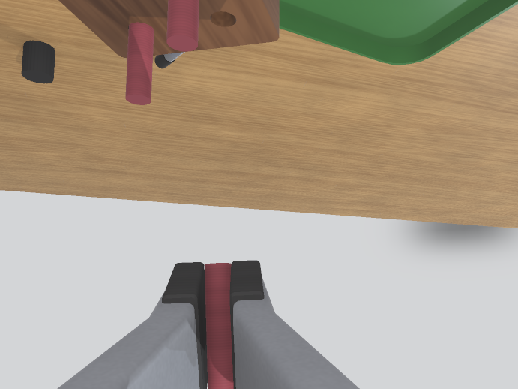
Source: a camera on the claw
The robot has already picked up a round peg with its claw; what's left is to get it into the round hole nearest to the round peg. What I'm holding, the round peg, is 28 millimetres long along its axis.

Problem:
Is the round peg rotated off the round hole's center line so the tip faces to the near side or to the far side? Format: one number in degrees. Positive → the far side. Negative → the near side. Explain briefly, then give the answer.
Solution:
If it were straight, the round peg would be seen about 83° from end-on
It's seen about 86° from end-on
Its rear end leans 86 - 83 = 3° to the far side, so its tip points to the near side
Answer: -3
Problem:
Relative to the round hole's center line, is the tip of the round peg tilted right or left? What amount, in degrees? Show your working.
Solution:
Tip at [217, 264]
20 mm back along its center line: [220, 356]
If it were straight, that would be at [215, 356]
The difference has a component of 4.8 px right
At about 4.7 px/mm, that's 4.8 / 4.7 = 1.0 mm
Its rear end leans asin(1.0 / 20) = 3° that way, so its tip points left
Answer: 3° left
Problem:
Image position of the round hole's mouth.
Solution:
[223, 19]
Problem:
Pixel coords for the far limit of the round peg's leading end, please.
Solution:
[217, 265]
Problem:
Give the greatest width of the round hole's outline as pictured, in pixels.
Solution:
27
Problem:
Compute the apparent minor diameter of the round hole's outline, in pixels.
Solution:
15
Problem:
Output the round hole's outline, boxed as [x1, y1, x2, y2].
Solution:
[209, 11, 236, 26]
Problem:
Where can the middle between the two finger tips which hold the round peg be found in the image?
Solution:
[220, 313]
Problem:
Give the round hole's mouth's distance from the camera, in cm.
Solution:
13.6 cm
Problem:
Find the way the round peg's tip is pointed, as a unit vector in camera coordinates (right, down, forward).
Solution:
[-0.04, -1.00, 0.08]
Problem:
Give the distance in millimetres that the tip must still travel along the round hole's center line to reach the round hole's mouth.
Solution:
57.8 mm
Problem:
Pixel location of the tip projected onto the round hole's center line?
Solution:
[217, 263]
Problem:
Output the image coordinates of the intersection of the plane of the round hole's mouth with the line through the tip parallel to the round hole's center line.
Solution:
[223, 19]
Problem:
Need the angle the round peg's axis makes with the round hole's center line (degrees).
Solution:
4
